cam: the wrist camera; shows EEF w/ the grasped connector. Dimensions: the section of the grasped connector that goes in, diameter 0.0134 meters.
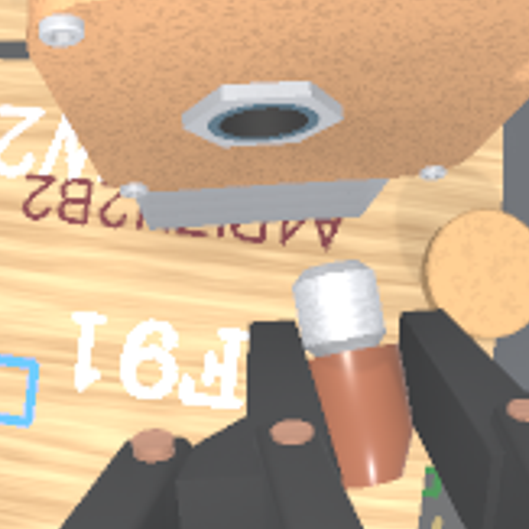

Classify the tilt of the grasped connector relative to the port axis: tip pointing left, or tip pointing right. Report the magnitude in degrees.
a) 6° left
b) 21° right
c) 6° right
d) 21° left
a
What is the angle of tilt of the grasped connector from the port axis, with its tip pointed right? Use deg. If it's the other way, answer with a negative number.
-6
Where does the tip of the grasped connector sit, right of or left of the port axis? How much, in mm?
8.4 mm right
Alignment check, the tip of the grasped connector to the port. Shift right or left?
left
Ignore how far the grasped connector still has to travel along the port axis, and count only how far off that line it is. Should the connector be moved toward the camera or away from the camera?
toward the camera
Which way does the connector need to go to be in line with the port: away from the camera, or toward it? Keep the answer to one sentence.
It needs to go toward the camera.
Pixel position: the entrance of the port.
[263, 123]
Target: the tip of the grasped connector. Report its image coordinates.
[330, 267]
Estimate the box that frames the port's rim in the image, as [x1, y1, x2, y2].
[219, 107, 308, 137]
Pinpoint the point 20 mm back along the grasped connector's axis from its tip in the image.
[353, 390]
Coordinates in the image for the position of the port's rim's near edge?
[260, 108]
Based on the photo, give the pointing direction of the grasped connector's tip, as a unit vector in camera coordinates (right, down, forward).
[-0.17, -0.98, 0.14]
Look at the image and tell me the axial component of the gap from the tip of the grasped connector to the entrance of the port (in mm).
21.4
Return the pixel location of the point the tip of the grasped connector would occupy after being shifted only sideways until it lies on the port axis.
[275, 261]
